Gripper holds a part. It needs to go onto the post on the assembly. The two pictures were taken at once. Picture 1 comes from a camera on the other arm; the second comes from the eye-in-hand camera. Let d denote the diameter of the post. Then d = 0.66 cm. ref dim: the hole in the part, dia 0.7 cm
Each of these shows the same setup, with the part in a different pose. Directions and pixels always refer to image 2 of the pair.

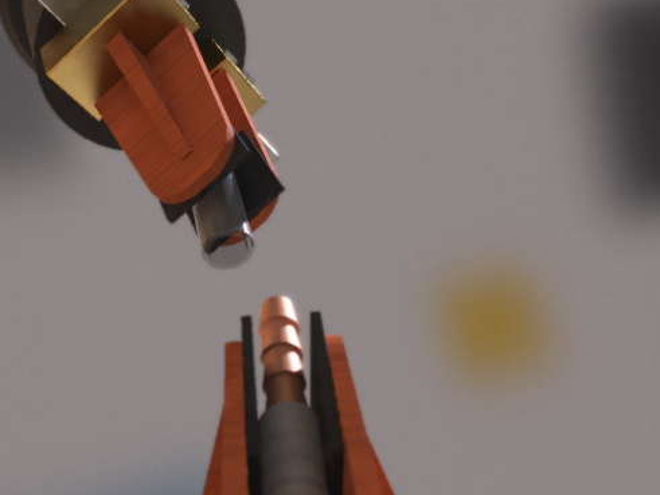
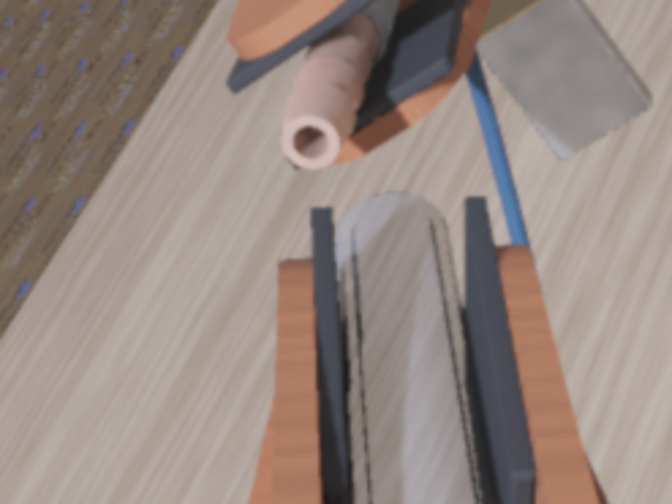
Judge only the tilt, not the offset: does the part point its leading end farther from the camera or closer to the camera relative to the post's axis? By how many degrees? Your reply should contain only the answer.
closer, 1°
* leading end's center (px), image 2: (392, 238)
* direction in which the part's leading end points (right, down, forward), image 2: [-0.05, -0.43, 0.90]
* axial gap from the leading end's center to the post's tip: 10.2 mm

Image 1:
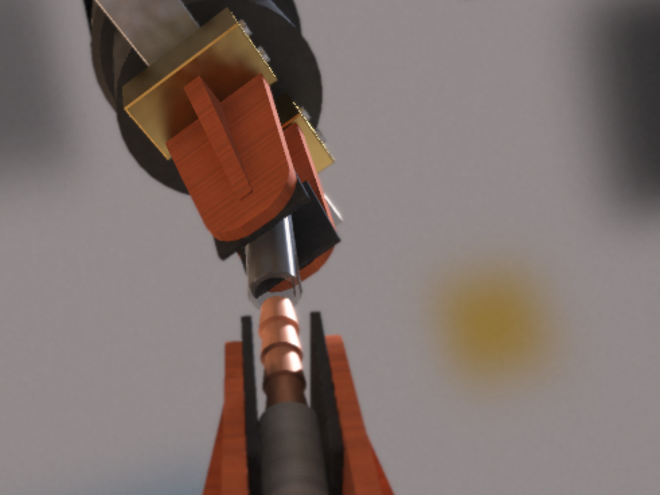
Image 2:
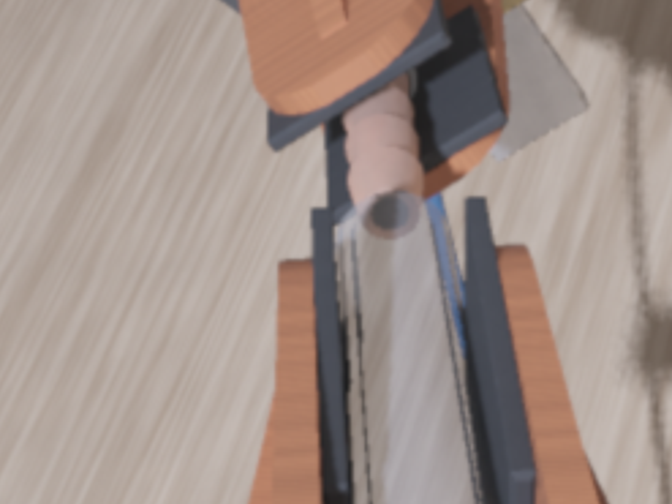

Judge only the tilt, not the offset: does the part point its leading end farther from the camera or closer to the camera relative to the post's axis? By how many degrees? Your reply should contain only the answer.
0°
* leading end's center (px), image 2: (392, 238)
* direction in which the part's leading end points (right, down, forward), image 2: [-0.05, -0.43, 0.90]
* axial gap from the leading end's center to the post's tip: 3.7 mm

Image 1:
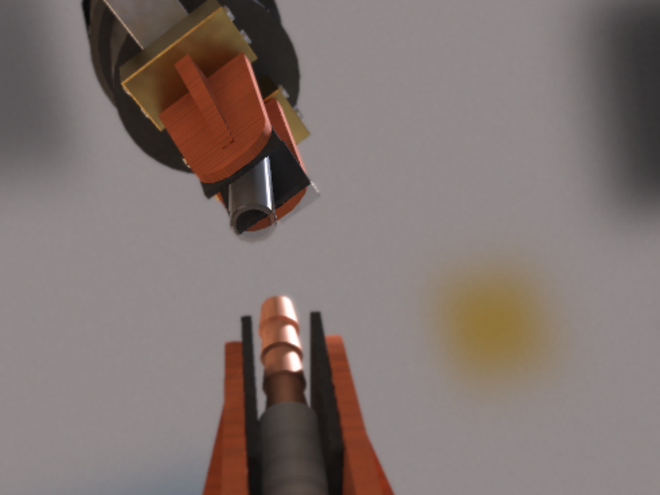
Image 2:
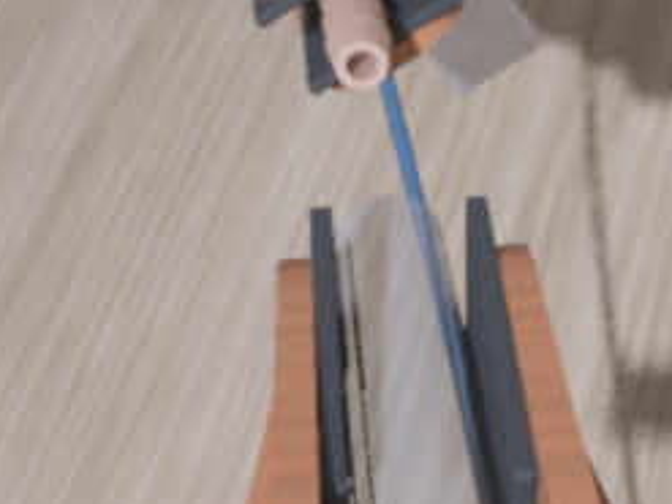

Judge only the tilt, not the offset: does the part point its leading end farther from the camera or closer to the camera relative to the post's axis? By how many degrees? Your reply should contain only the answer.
0°
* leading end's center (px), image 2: (387, 242)
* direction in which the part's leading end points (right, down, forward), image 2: [-0.07, -0.40, 0.91]
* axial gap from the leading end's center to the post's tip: 27.5 mm

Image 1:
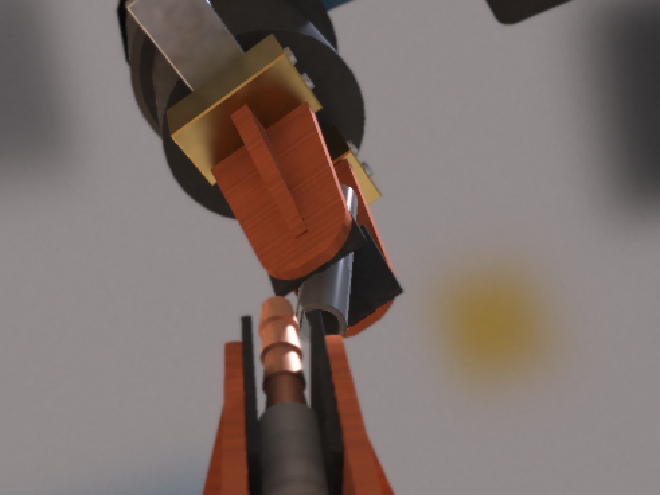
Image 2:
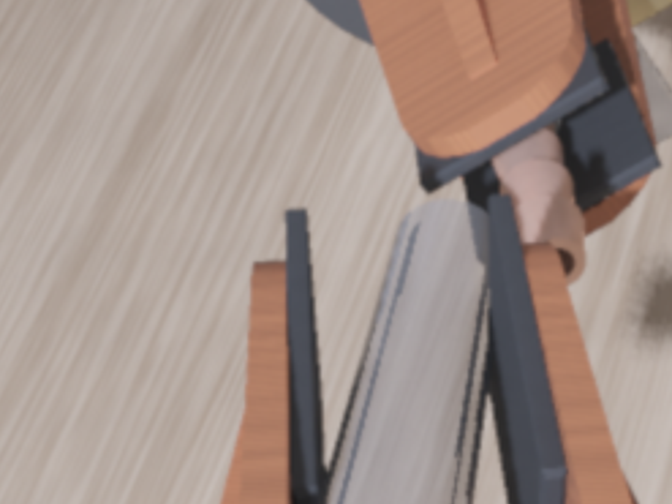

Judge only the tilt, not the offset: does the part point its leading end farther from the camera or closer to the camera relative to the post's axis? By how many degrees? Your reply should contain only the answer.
farther, 8°
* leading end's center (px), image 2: (450, 248)
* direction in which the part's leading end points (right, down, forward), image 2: [0.15, -0.34, 0.93]
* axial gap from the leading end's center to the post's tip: 1.4 mm
